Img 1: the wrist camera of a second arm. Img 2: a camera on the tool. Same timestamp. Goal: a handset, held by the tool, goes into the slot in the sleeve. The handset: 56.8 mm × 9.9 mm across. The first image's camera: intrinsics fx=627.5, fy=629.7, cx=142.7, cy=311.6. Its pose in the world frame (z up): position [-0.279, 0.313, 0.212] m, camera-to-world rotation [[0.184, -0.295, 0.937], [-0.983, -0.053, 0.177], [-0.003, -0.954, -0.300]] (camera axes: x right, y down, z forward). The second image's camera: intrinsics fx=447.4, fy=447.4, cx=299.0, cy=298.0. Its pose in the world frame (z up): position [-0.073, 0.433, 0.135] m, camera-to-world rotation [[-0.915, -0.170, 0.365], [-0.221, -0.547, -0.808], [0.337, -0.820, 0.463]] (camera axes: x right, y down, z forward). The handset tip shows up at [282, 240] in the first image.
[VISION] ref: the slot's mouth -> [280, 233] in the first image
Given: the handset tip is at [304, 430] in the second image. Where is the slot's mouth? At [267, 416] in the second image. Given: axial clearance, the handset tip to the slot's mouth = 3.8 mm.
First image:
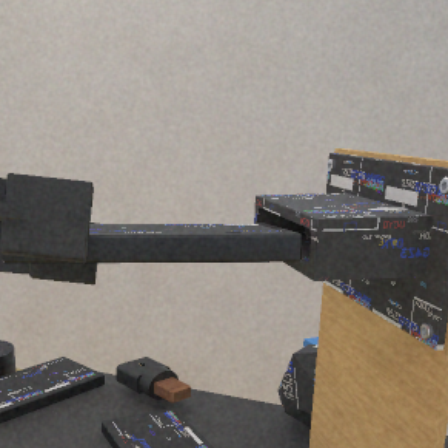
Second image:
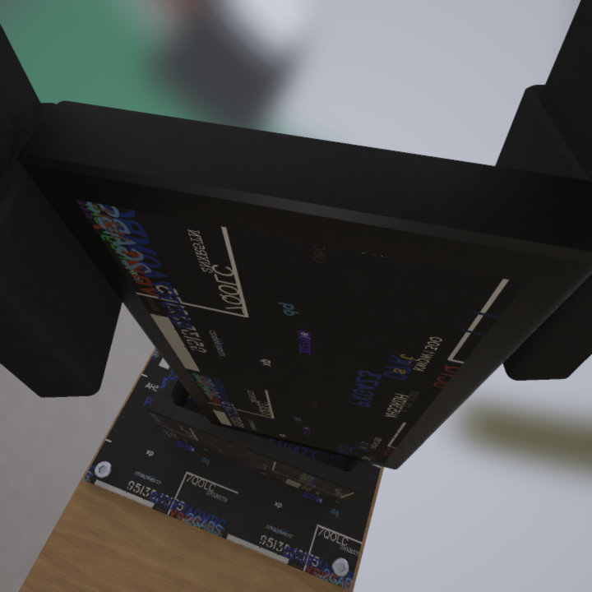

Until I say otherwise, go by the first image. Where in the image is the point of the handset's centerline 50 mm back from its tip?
[153, 241]
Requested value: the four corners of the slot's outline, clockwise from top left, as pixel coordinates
[257, 206], [311, 229], [308, 266], [256, 236]
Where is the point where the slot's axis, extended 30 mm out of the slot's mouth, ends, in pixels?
[209, 235]
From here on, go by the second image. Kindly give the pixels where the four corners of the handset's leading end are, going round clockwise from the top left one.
[220, 395], [400, 438], [396, 468], [211, 422]
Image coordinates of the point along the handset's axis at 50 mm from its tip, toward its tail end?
[302, 368]
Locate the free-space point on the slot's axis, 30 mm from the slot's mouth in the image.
[270, 388]
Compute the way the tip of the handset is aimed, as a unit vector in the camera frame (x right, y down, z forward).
[0.02, 0.50, 0.86]
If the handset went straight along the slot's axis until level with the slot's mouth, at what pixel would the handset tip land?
[303, 432]
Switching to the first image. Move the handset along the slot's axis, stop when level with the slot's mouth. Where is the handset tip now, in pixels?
[291, 240]
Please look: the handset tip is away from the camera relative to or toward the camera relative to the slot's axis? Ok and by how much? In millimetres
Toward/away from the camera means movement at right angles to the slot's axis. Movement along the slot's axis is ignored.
Toward, 11.8 mm
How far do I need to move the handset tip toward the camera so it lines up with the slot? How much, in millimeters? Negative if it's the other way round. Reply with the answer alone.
-11.8
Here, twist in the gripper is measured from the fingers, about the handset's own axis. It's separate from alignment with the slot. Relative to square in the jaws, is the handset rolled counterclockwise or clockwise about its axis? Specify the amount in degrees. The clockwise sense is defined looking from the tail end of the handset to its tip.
Clockwise, 16°
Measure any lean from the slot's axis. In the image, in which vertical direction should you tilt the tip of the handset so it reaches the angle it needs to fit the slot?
Up
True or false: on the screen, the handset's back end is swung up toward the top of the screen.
True
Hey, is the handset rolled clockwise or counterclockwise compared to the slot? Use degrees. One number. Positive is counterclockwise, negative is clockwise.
6
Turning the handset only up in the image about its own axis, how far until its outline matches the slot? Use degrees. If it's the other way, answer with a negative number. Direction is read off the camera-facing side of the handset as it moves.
-6
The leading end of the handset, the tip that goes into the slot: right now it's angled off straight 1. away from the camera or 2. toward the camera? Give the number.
2
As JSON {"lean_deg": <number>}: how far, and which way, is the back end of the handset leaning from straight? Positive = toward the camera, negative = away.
{"lean_deg": -7}
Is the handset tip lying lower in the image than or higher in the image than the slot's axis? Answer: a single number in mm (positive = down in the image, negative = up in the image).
3.0
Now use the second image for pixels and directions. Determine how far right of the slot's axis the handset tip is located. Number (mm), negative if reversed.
11.2
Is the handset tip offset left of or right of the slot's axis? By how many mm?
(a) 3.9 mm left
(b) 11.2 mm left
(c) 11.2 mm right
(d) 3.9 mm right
c
